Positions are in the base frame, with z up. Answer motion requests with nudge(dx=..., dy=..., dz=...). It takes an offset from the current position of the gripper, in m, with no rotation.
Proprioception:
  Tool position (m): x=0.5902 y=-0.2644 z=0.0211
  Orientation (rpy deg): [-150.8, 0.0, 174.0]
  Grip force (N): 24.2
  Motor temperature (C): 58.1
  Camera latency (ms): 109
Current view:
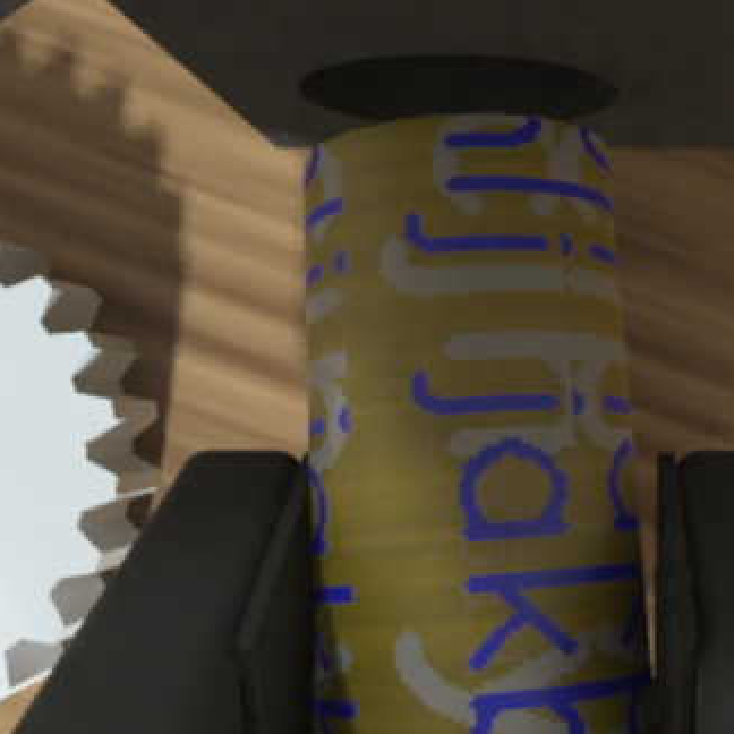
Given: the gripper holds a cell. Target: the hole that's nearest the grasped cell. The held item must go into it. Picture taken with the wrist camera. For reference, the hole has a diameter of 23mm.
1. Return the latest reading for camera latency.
109 ms

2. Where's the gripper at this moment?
x=0.5902 y=-0.2644 z=0.0211
